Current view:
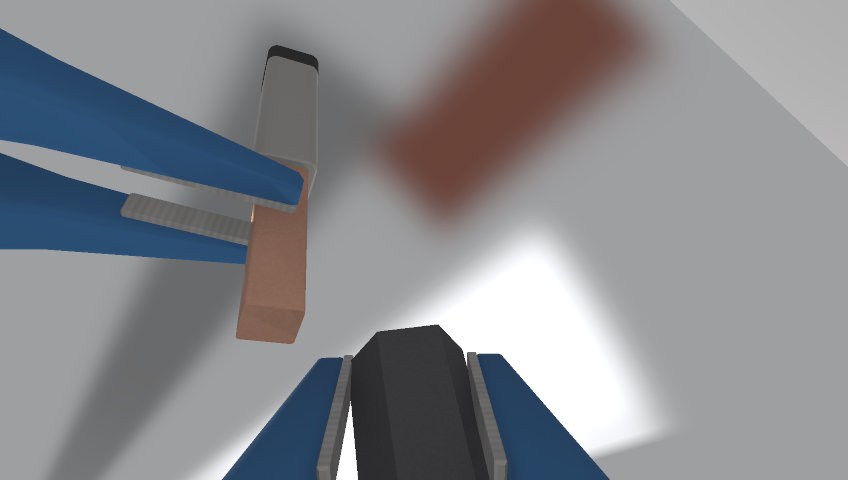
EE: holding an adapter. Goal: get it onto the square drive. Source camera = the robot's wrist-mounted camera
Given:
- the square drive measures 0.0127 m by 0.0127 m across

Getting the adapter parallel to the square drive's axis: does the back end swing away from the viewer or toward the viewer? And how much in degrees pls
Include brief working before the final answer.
If it were straight, the adapter would be seen about 58° from end-on
It's seen about 60° from end-on
Its back end leans 60 - 58 = 2° away from the viewer, so its leading end points toward the viewer
=> toward, 2 deg
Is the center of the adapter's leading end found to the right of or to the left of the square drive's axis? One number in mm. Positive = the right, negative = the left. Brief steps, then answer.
Leading end at (405,355), square drive at (270,325)
Gap along the axis ≈ 3.2 mm
Pushed straight on, it lands at (404,344)
Its miss has a component of 133.3 px to the right
Scale that way ≈ 4.45 px/mm
Offset = 133.3 / 4.45 = 30.0 mm
=> 30.0
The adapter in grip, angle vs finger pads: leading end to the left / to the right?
left
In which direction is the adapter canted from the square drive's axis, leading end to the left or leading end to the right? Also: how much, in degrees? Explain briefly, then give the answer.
Leading end at (405,355)
20 mm back along its center line: (420,438)
If it were straight, that would be at (416,438)
The difference has a component of 4.3 px to the right
At about 4.74 px/mm, that's 4.3 / 4.74 = 0.9 mm
Its back end leans asin(0.9 / 20) = 3° that way, so its leading end points to the left
=> left, 3 deg
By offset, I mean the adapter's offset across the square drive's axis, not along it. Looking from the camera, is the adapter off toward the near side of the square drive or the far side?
Far side
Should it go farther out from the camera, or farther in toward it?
Farther in toward the camera, 10.7 mm.
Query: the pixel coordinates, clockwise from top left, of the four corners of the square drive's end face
(243,303), (306,311), (293,344), (235,338)
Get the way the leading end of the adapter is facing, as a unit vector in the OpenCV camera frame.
[-0.18, -0.72, 0.67]
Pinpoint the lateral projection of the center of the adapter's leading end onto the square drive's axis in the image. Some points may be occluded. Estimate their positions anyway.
(269,337)
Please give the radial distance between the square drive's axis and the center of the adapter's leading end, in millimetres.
31.8 mm
